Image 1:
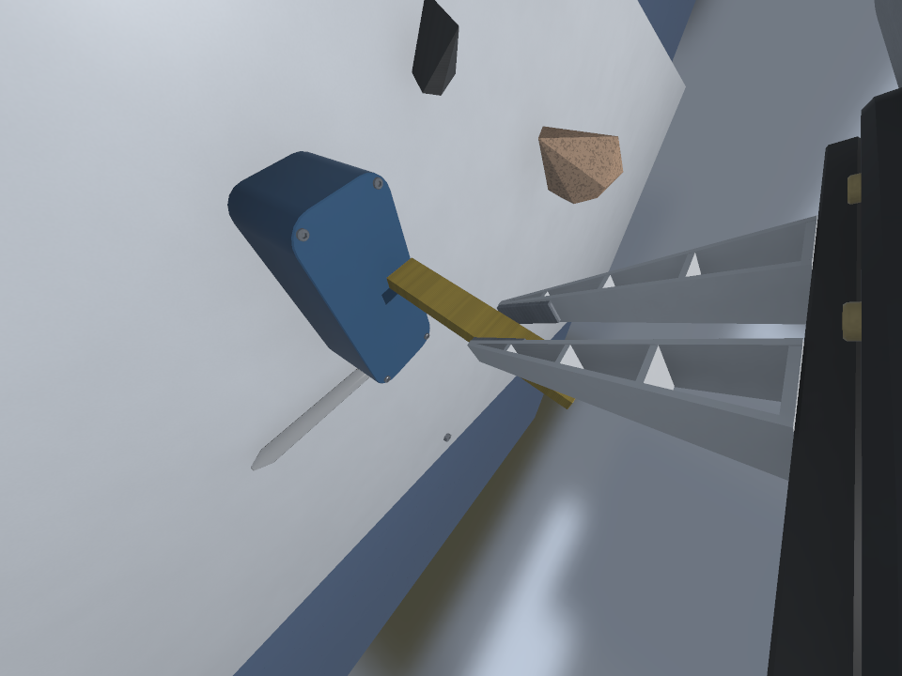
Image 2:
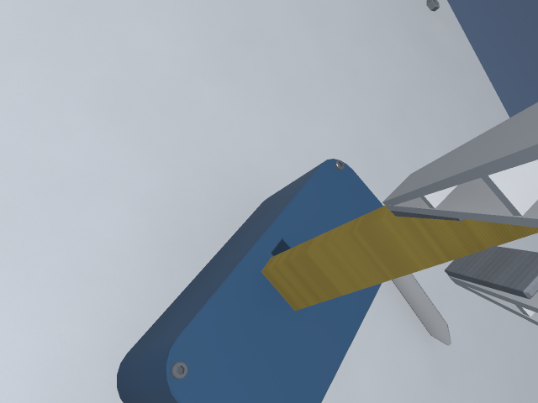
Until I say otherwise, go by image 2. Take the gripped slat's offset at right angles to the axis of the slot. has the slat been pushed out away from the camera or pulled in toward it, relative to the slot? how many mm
pulled in toward the camera, 12 mm

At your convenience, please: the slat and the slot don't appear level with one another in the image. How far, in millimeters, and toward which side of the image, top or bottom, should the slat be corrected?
Toward the top, 4 mm

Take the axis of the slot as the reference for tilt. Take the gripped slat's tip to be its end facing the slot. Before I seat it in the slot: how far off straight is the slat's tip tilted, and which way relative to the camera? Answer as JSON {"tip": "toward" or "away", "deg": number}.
{"tip": "toward", "deg": 7.6}
